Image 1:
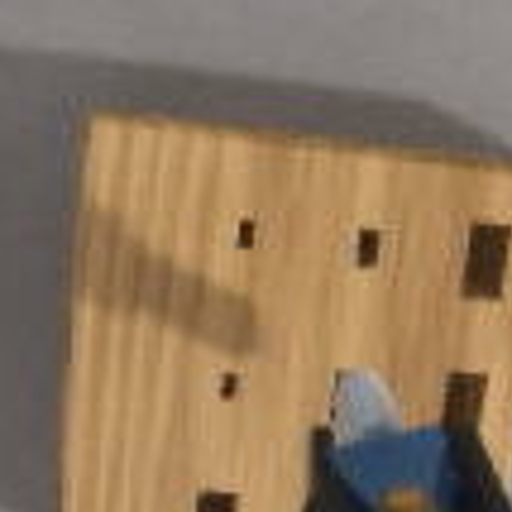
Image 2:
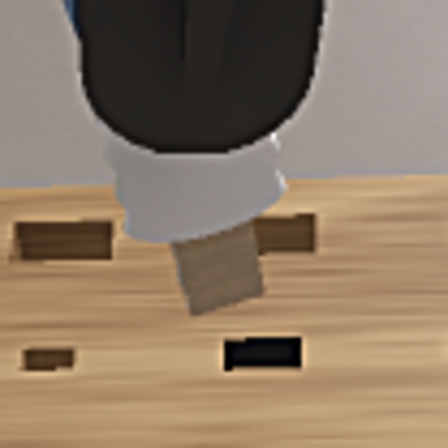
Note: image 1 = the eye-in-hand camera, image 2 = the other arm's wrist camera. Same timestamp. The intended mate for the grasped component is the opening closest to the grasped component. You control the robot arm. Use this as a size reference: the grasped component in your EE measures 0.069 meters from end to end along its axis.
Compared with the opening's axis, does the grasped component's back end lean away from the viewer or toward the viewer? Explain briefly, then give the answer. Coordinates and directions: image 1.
Tip at (356, 399)
30 mm back along its center line: (379, 459)
If it were straight, that would be at (377, 470)
The difference has a component of 10.3 px toward the viewer
At about 6.53 px/mm, that's 10.3 / 6.53 = 1.6 mm
Its back end leans asin(1.6 / 30) = 3° that way, so its tip points away from the viewer
Final answer: Toward

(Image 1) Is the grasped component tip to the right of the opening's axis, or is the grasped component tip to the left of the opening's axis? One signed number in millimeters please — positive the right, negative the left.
1.5

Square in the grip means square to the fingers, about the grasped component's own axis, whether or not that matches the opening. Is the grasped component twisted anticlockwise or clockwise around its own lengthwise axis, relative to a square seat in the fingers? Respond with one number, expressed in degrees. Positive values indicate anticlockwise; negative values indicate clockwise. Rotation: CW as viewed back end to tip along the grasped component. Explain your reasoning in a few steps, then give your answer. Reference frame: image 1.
Across its tip, its midline runs from (342, 402) to (370, 396)
Square in the fingers, that would run from (342, 399) to (370, 399)
So it's rolled about 12° anticlockwise
Final answer: 12

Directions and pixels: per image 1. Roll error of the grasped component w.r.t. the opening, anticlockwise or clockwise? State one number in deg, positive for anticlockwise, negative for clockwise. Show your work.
Across its tip, its midline runs from (342, 402) to (370, 396)
Matched to the opening, that would run from (342, 398) to (370, 400)
So it's rolled about 19° anticlockwise
Final answer: 19

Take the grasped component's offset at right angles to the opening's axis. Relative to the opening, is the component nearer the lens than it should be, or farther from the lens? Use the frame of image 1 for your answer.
Nearer

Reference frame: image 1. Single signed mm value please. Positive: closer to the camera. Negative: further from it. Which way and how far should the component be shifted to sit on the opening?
-3.7

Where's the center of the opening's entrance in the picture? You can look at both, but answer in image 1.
(347, 398)

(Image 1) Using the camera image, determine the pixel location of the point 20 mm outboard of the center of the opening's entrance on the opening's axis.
(358, 440)

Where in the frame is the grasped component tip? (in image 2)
(223, 293)

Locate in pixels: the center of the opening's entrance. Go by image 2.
(262, 353)

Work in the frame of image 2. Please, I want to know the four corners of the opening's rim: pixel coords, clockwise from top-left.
(224, 338), (300, 336), (300, 368), (222, 370)

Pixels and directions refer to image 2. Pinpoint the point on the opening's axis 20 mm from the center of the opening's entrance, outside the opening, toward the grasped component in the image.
(251, 245)

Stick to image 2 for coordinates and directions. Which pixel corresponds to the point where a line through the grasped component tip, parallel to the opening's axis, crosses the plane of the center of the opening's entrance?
(230, 354)

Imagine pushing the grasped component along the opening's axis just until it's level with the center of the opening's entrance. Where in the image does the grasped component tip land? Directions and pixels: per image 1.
(350, 377)
